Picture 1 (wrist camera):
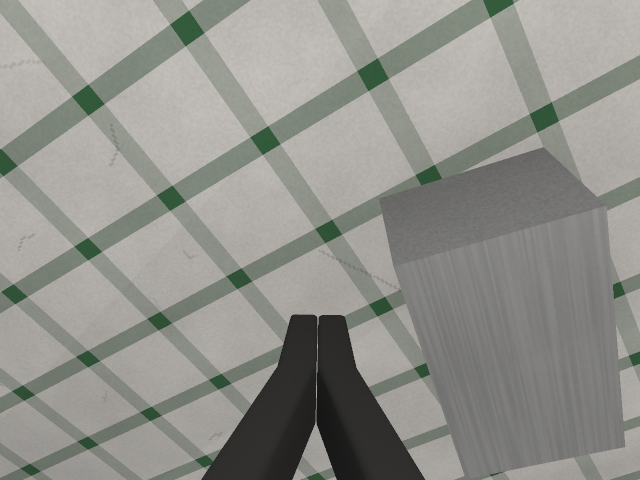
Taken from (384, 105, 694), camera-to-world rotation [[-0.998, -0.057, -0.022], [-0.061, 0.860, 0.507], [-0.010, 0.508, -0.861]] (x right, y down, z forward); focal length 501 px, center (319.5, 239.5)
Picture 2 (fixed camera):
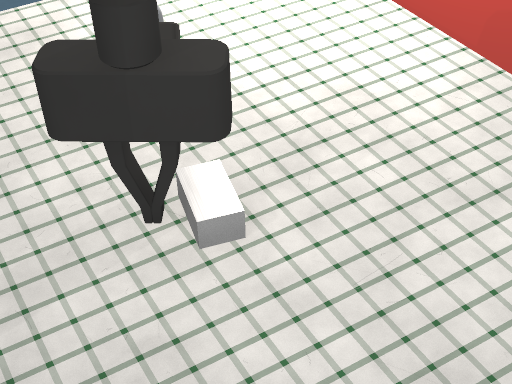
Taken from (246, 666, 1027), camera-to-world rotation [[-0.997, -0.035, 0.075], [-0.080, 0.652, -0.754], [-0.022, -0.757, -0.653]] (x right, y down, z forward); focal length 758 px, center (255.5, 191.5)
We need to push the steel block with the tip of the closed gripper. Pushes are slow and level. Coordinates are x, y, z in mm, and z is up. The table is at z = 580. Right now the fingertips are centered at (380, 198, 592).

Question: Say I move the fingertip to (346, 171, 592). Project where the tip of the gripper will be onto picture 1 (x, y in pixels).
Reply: (459, 271)

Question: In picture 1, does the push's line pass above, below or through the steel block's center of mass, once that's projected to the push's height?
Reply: Above it

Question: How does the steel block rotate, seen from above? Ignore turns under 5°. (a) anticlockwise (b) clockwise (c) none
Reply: b

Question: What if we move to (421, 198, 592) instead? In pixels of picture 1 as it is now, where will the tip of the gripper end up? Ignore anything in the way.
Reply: (161, 338)
